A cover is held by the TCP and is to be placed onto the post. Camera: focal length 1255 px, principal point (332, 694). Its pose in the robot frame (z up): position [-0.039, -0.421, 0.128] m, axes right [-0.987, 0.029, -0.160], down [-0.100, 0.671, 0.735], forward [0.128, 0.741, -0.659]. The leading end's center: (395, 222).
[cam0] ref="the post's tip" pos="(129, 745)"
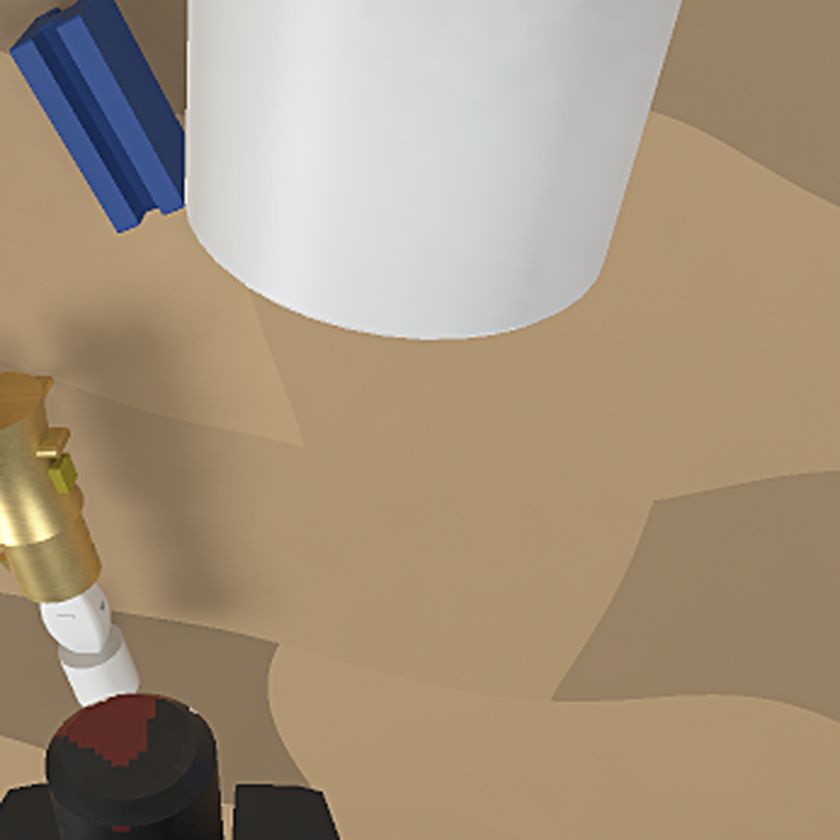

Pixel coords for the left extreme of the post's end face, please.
(60, 749)

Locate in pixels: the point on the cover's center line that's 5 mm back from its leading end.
(421, 53)

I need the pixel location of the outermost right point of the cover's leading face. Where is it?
(596, 234)

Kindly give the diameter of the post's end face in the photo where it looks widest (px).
137 px

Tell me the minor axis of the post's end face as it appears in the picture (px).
104 px

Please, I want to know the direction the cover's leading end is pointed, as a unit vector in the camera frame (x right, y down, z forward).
[-0.11, 0.64, 0.76]

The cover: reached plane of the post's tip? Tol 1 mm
no

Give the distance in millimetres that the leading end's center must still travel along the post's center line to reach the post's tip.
24.8 mm

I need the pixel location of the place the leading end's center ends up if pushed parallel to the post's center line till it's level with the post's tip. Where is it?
(364, 737)

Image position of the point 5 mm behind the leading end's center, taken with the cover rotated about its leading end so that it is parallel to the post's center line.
(405, 51)

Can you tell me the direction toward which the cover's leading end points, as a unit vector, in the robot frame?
[0.14, 0.99, -0.01]

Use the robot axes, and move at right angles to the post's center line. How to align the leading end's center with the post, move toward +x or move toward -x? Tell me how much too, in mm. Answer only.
+x, 10.3 mm

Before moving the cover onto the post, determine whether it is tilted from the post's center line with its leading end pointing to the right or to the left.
left

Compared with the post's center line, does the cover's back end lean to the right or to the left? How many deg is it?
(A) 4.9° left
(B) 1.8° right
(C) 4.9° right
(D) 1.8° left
C

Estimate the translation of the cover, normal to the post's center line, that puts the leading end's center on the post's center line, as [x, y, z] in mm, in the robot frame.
[10.3, -0.5, 2.3]

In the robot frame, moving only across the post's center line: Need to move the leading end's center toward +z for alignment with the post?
yes

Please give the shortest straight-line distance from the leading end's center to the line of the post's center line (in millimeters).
10.6 mm
